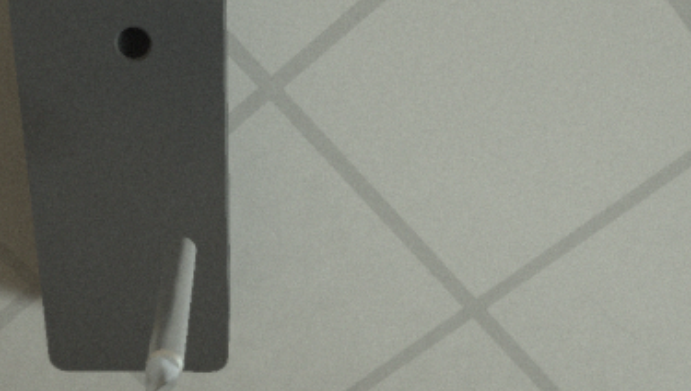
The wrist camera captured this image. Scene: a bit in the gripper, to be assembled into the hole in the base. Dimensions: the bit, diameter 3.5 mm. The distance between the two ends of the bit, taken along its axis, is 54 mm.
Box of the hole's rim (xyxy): [117, 27, 149, 59]

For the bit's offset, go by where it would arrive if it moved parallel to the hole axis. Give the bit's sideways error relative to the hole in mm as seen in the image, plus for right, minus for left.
+11.3 mm

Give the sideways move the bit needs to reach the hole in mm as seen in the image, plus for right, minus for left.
-11.3 mm
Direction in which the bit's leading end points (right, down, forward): [0.04, -0.47, 0.88]
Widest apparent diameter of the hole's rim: 33 px
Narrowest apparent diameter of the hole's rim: 31 px
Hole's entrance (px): [133, 43]

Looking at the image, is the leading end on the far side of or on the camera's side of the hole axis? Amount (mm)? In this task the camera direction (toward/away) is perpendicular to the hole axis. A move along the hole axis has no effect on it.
Far side, 16.9 mm

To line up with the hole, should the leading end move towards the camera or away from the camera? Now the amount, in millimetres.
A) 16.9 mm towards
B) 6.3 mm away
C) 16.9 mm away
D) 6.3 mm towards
A
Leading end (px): [181, 248]
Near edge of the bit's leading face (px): [184, 235]

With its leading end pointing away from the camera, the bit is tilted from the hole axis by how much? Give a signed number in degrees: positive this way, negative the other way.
0
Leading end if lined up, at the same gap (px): [115, 89]
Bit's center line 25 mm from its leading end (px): [164, 370]
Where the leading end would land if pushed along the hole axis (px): [190, 187]
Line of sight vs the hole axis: 17°
